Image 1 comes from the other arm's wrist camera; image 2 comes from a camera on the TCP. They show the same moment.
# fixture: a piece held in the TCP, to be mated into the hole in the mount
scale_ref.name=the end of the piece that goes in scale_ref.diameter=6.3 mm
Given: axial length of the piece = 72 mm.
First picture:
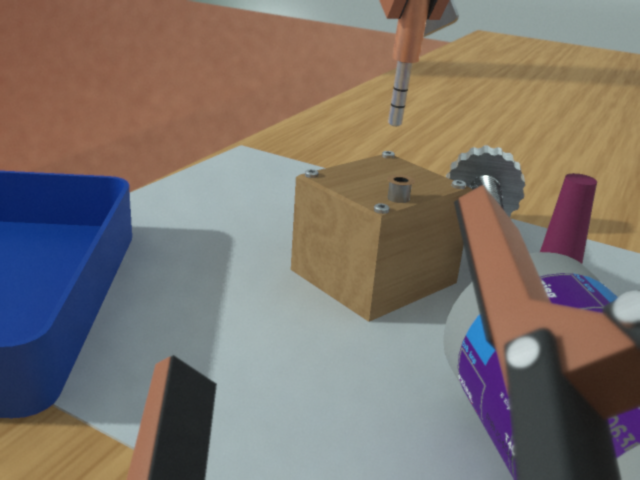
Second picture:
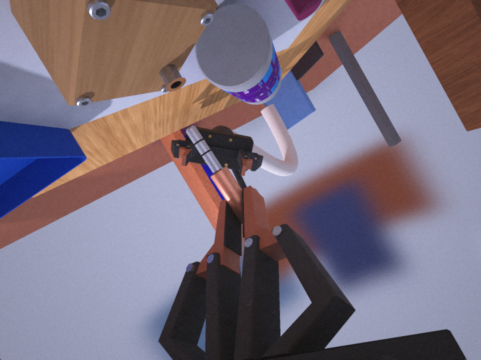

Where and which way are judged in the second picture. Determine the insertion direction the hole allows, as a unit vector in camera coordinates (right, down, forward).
[-0.51, -0.86, -0.04]
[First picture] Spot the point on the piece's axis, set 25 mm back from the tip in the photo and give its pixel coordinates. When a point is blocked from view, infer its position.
(403, 70)
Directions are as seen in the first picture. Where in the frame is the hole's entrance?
(401, 179)
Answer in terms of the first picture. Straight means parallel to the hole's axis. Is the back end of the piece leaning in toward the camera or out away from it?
toward
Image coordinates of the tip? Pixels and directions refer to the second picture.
(189, 127)
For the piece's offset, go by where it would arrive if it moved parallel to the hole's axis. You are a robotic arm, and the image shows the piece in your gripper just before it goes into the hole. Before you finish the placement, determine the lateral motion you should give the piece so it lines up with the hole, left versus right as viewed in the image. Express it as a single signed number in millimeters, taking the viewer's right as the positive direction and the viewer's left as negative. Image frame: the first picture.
+6 mm
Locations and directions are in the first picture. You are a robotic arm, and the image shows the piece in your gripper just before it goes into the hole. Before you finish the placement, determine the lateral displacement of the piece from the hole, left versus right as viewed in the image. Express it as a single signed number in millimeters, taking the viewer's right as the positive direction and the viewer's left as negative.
-6 mm
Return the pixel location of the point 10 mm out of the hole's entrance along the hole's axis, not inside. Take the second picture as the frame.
(185, 99)
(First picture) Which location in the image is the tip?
(394, 124)
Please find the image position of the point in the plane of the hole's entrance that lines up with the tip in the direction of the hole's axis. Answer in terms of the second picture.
(166, 89)
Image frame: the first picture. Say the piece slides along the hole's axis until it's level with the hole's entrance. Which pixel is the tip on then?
(388, 177)
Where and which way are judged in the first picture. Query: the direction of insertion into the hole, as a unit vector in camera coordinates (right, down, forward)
[-0.07, 0.89, 0.45]
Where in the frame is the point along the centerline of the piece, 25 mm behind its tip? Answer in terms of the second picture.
(213, 164)
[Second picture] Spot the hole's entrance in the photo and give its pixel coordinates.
(176, 84)
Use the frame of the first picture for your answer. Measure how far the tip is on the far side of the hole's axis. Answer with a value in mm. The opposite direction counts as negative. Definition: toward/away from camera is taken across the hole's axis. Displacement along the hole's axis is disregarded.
1
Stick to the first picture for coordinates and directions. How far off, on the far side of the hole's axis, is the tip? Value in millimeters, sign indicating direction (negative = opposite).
1
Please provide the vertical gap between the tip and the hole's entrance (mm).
25
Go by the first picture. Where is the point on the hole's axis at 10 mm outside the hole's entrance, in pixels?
(403, 159)
